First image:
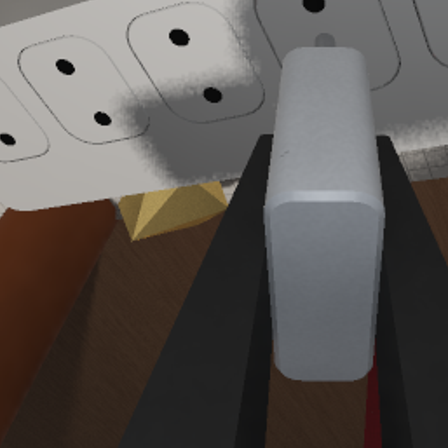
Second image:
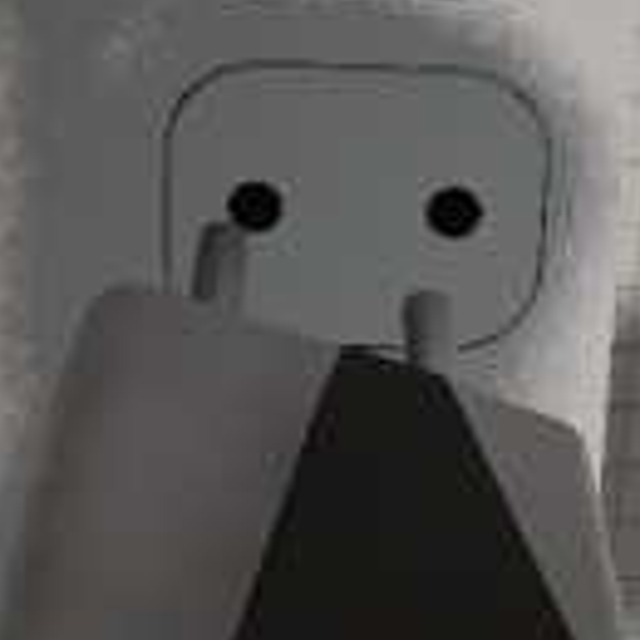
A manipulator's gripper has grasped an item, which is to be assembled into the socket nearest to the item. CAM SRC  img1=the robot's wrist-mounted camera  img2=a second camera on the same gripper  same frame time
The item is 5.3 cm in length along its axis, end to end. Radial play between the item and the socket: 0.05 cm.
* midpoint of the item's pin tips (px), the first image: (324, 77)
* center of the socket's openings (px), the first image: (327, 36)
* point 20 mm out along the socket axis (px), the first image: (315, 89)
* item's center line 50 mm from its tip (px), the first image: (324, 284)
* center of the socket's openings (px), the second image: (354, 210)
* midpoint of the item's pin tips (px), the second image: (326, 272)
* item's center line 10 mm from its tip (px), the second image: (324, 346)
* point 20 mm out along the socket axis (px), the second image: (356, 314)
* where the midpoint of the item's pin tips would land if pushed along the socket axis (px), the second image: (327, 209)
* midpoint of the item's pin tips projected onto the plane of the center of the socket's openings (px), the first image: (331, 45)

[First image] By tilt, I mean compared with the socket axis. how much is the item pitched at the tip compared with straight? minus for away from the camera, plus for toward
-4°

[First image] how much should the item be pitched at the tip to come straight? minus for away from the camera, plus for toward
+4°

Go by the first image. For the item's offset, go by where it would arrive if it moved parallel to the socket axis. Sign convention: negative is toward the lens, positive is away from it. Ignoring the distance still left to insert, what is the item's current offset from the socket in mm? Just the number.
2.2

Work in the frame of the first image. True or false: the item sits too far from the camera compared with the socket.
True

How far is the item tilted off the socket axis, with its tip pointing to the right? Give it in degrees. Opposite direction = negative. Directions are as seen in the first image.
-7

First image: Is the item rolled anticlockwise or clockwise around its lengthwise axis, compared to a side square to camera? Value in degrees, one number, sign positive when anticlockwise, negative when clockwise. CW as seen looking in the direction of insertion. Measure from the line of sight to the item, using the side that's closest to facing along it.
0

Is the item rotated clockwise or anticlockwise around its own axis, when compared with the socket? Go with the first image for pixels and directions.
clockwise

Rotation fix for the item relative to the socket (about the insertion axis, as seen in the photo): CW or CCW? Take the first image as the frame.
CCW

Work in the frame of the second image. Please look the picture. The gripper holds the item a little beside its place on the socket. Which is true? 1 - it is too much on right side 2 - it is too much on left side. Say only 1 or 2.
2
